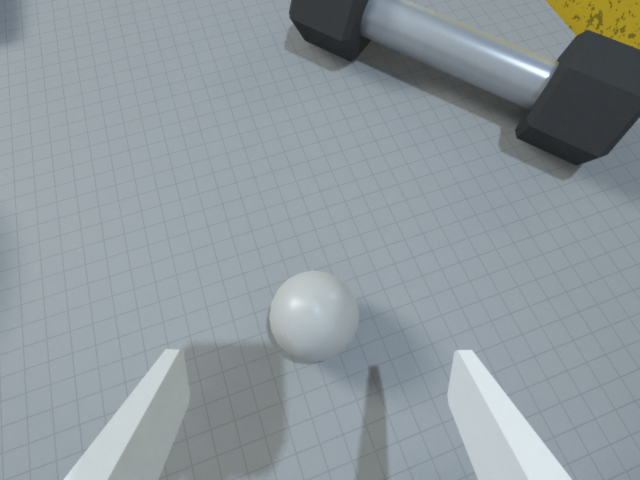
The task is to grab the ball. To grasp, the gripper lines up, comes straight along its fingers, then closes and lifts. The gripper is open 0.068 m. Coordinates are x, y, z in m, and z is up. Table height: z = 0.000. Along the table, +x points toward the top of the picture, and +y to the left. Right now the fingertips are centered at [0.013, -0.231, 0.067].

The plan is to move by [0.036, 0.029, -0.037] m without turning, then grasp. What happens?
A finger hits the ball on the way in.

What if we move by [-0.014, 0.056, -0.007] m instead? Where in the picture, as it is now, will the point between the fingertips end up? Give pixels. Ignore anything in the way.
[101, 431]

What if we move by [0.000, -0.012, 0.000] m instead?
[366, 373]

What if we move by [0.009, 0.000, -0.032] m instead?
[318, 351]

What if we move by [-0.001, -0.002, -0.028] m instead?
[325, 382]

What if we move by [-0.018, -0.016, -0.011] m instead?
[377, 446]

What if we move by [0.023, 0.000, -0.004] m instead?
[319, 290]

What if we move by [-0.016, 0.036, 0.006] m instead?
[157, 445]

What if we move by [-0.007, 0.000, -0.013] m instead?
[318, 400]
